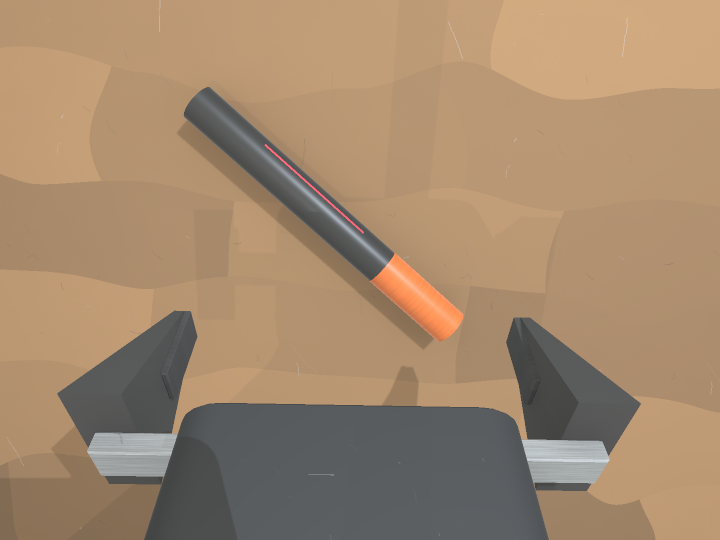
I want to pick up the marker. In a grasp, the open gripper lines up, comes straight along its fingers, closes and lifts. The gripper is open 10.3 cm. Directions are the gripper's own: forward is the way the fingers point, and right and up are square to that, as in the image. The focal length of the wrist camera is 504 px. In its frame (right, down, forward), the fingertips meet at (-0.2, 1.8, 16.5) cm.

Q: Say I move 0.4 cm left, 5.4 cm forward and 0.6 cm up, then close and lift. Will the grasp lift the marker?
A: No

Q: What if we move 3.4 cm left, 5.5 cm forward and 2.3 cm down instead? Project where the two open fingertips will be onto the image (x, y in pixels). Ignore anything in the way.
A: (159, 269) and (394, 274)

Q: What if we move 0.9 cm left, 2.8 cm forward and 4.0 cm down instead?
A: (207, 342) and (452, 347)

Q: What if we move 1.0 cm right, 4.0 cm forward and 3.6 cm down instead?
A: (257, 317) and (494, 321)

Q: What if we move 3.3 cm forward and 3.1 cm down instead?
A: (228, 319) and (475, 324)

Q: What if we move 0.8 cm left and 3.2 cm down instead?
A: (187, 384) and (468, 389)
